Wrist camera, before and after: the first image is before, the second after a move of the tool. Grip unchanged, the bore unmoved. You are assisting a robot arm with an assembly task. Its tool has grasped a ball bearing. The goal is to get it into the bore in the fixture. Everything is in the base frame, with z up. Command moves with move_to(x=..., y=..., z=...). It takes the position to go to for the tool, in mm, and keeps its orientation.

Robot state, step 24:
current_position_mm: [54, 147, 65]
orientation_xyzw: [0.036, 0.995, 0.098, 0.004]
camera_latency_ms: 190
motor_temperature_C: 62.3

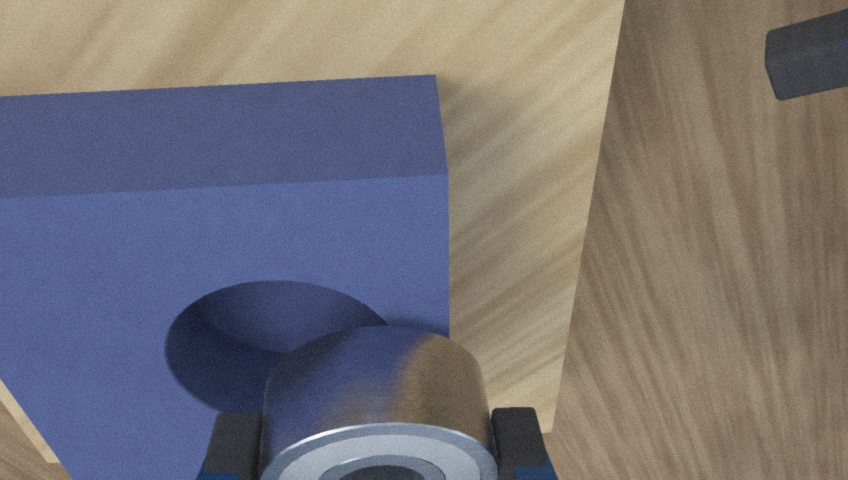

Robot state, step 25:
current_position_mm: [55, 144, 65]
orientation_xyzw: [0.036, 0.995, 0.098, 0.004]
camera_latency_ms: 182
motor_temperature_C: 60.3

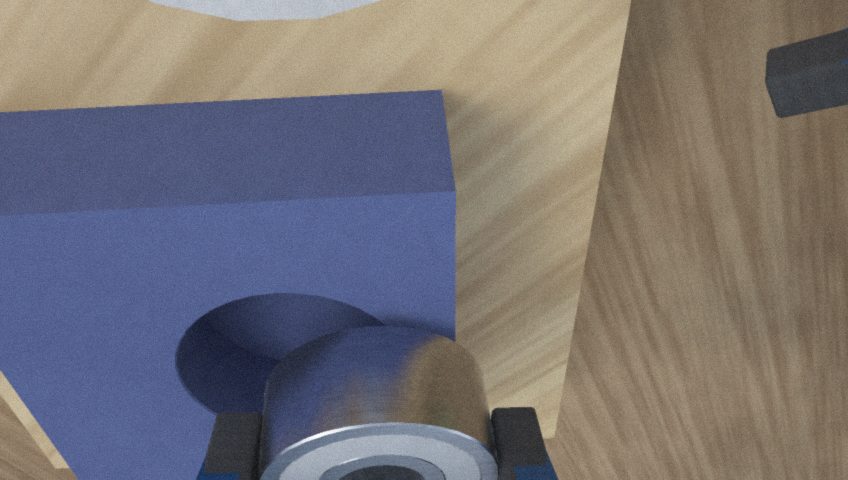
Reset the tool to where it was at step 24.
move_to(x=54, y=147, z=65)
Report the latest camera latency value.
182 ms
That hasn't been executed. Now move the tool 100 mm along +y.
move_to(x=55, y=244, z=65)
